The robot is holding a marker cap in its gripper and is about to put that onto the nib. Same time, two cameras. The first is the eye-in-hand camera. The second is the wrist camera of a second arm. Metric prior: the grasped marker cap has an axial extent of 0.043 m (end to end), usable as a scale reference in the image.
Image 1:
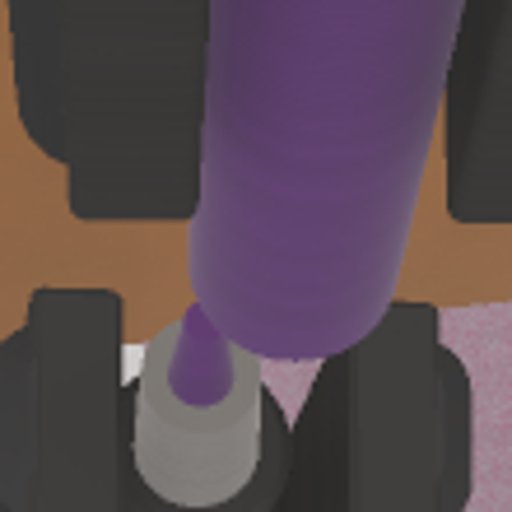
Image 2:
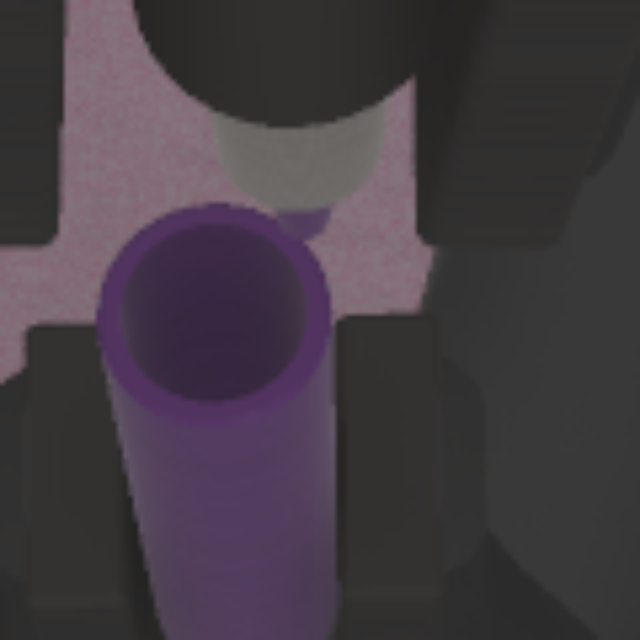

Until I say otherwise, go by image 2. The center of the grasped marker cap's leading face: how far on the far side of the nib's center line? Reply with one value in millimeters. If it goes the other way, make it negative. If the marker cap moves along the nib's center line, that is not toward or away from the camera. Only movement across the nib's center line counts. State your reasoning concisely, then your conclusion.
Image 2: leading end at [213, 312], nib at [303, 214]
Image 1: leading end at [293, 262], nib at [204, 320]
Let g be the gap along the axis, d the offset away from image 2's camera, and s the offset to the right in image 2
s ≈ -3.9 mm
In image 2 it looks 3.8 mm out along the axis: 0.37 g - 0.93 d - 0.03 s = 3.8
In image 1 it looks 3.0 mm out along the axis: 0.33 g + 0.94 d = 3.0
Solving: g = 9.5 mm, d = -0.2 mm
Answer: -0.2
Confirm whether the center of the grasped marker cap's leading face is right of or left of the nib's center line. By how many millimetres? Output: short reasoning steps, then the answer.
Leading end at [213, 312], nib at [303, 214]
Gap along the axis ≈ 9.5 mm
Pushed straight on, it lands at [203, 228]
Its miss has a component of 100.8 px left
Scale that way ≈ 25.57 px/mm
Offset = 100.8 / 25.57 = 3.9 mm
Answer: 3.9 mm left
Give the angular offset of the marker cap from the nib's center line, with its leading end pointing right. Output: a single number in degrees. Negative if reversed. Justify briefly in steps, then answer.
Leading end at [213, 312]
30 mm back along its center line: [238, 520]
If it were straight, that would be at [238, 520]
The difference has a component of 0.0 px left
At about 20.07 px/mm, that's 0.0 / 20.07 = 0.0 mm
Its tail end leans asin(0.0 / 30) = 0° that way
Answer: 0
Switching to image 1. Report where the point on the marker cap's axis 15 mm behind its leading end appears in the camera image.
[311, 135]
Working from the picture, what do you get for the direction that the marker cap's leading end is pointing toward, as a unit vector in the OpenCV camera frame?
[-0.03, 0.15, 0.99]
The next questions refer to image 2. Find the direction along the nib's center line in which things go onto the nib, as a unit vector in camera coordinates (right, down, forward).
[-0.08, -0.17, -0.98]
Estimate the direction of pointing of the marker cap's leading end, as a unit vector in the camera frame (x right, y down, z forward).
[-0.08, -0.17, -0.98]
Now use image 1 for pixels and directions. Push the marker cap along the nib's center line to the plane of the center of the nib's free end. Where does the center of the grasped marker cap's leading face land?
[283, 330]
